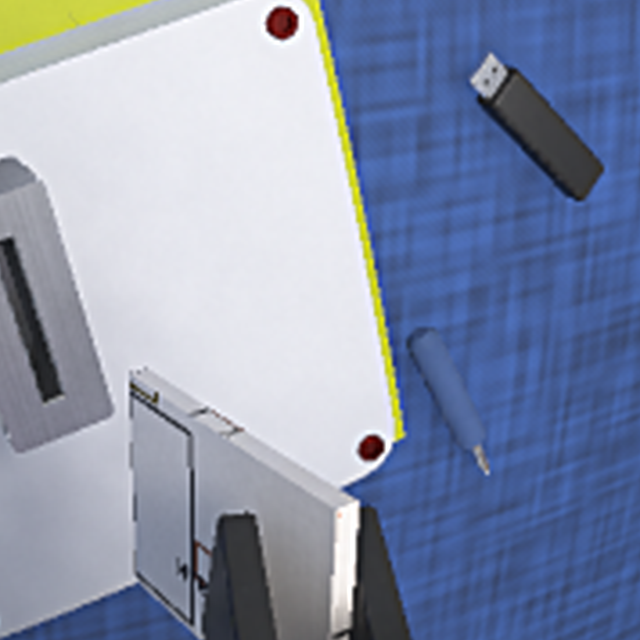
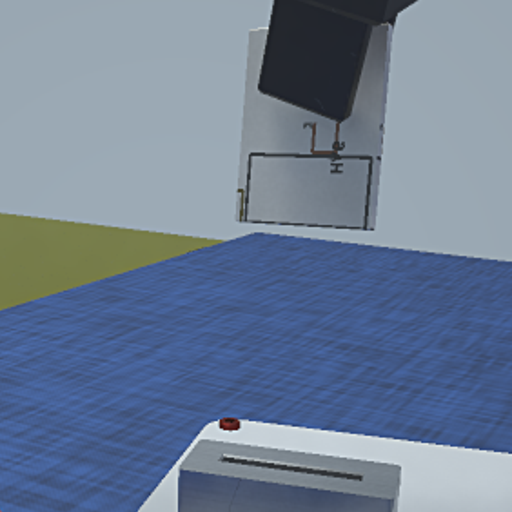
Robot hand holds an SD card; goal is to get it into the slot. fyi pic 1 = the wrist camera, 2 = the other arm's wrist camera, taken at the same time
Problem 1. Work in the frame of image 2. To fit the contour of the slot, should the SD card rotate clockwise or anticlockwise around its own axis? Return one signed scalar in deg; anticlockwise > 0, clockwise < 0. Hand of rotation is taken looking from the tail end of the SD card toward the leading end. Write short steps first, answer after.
Across its leading end, its midline runs from (237,221) to (372,230)
Matched to the slot, that would run from (231,221) to (376,231)
So it's rolled about 14° clockwise
Final answer: 14
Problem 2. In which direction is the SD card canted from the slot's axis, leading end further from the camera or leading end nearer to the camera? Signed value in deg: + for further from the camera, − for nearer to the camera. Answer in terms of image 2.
-10
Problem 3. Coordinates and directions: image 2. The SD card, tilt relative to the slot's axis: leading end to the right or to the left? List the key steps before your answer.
Leading end at (302,226)
10 mm back along its center line: (307,164)
If it were straight, that would be at (306,164)
The difference has a component of 1.6 px to the right
At about 6.2 px/mm, that's 1.6 / 6.2 = 0.3 mm
Its tail end leans asin(0.3 / 10) = 2° that way, so its leading end points to the left
Final answer: left
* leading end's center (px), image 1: (140,478)
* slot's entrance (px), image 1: (29,323)
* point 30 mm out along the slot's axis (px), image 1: (101,424)
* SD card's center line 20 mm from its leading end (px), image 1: (255,568)
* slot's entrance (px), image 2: (290,467)
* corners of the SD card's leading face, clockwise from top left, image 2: (234,221), (370,230), (374,230), (240,222)
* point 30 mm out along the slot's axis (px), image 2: (299,300)
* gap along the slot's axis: 42.6 mm
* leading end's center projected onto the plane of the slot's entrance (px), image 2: (289,466)
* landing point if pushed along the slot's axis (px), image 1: (28,322)
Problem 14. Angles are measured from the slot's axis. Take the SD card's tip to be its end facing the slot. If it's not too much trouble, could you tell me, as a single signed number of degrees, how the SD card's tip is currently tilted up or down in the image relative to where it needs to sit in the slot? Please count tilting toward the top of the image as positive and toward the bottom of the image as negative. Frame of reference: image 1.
-3°
